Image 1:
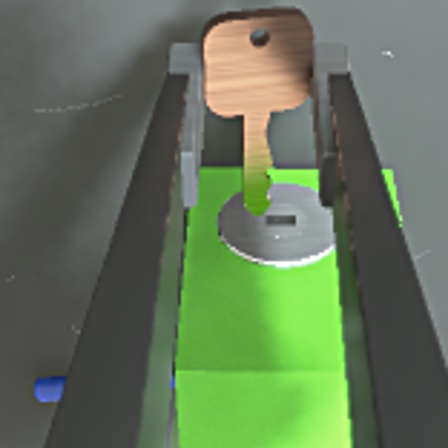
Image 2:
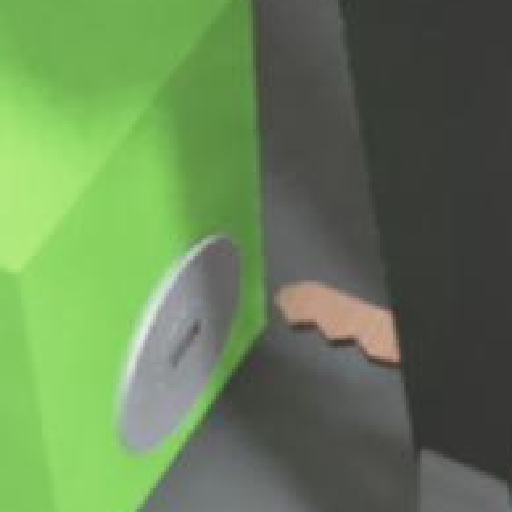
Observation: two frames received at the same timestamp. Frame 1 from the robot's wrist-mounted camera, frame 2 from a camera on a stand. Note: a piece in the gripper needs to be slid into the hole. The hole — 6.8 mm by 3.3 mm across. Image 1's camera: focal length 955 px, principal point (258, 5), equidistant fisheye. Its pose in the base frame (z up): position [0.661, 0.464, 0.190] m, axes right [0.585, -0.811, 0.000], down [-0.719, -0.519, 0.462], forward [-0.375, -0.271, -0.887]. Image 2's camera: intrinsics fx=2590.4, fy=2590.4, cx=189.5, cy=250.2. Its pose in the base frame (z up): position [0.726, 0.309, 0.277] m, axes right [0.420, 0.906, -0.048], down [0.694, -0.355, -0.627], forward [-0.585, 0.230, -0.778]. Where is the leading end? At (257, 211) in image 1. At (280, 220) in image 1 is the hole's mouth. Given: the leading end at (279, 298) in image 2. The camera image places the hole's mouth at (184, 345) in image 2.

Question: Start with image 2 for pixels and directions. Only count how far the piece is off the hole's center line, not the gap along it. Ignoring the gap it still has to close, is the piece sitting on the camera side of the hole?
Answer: Yes
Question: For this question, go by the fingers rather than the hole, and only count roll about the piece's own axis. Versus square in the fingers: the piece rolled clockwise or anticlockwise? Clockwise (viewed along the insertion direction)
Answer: anticlockwise
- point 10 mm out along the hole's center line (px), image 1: (282, 186)
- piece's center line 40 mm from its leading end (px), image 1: (257, 49)
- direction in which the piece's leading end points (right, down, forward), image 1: [0.00, 0.89, 0.46]
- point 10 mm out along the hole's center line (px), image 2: (256, 376)
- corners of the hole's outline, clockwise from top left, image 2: (198, 317), (199, 333), (171, 373), (170, 357)
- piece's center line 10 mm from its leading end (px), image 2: (354, 329)
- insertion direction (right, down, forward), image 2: [-0.86, -0.36, 0.35]
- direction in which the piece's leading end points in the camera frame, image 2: [-0.87, -0.36, 0.34]
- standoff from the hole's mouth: 10.5 mm
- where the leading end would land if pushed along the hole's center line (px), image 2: (203, 265)
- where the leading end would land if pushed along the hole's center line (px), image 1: (257, 248)
